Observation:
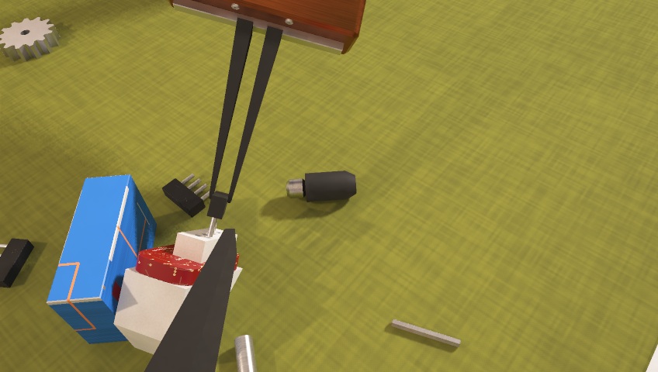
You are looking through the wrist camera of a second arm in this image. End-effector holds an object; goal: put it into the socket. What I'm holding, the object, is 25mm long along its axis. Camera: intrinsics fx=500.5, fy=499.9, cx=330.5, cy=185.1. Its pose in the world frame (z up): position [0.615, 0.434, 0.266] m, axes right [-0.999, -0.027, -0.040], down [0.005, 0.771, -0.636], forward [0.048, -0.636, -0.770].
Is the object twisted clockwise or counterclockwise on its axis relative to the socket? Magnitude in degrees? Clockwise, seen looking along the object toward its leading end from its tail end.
Counterclockwise, 24°
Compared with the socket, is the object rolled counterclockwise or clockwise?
Counterclockwise
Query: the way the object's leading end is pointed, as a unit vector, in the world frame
[0.26, 0.74, -0.62]
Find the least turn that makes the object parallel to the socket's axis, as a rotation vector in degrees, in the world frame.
[-2, 1, 1]
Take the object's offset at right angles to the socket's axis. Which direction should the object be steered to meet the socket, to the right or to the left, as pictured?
It should be steered to the left.
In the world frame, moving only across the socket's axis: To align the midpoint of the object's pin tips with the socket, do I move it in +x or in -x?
+x
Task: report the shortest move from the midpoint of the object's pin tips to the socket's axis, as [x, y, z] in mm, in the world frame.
[1.1, -0.1, 0.3]
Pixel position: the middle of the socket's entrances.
(209, 233)
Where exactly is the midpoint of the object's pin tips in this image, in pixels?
(211, 233)
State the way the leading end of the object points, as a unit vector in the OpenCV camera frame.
[-0.26, 0.97, 0.02]
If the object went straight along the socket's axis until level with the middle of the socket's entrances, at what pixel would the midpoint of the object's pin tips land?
(211, 234)
